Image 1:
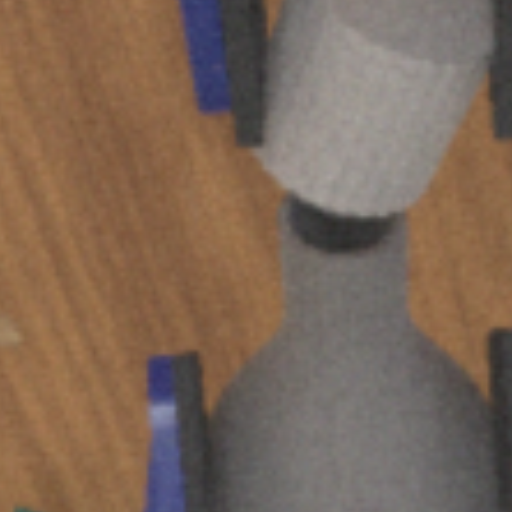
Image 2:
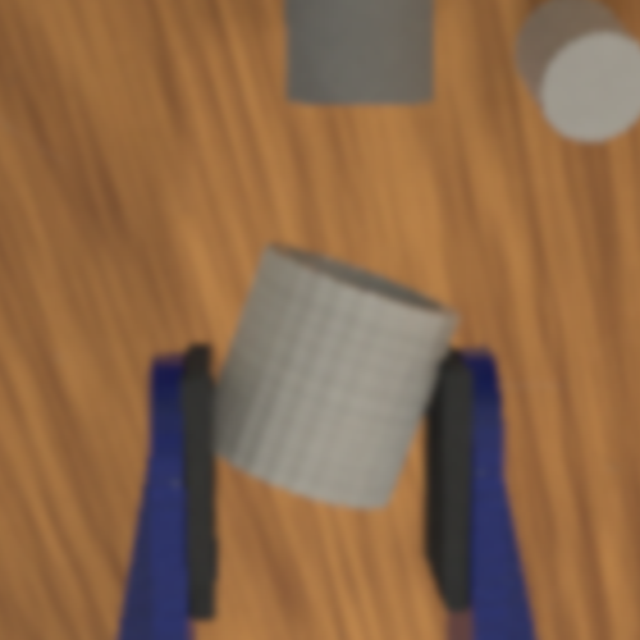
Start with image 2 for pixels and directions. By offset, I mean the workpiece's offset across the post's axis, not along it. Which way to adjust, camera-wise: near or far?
Far.

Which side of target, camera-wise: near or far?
Near.

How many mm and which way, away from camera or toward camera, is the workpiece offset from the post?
5.7 mm toward the camera.

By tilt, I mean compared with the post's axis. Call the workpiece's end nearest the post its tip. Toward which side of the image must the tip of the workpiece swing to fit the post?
Left

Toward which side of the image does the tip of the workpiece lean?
Right
